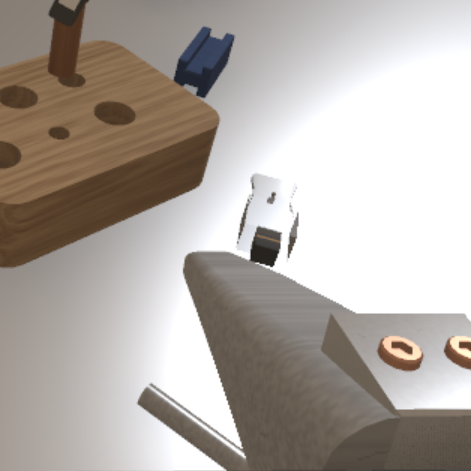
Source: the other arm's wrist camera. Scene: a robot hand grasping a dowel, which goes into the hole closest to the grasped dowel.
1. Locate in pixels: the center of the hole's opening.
(71, 79)
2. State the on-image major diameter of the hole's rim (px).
28 px
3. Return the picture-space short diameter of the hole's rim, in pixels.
15 px
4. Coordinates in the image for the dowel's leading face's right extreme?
(75, 72)
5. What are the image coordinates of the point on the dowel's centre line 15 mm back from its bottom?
(67, 31)
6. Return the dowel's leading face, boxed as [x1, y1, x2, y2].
[47, 63, 75, 77]
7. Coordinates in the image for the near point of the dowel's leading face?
(60, 77)
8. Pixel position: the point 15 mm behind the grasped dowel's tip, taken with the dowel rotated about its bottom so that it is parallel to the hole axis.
(66, 32)
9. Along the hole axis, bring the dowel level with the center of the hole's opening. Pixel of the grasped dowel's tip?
(60, 78)
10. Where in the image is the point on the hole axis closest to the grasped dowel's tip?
(72, 72)
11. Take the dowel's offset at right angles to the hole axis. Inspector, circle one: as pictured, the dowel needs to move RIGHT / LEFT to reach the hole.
Right
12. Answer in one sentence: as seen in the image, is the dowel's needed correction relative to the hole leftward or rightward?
Its needed correction is rightward.
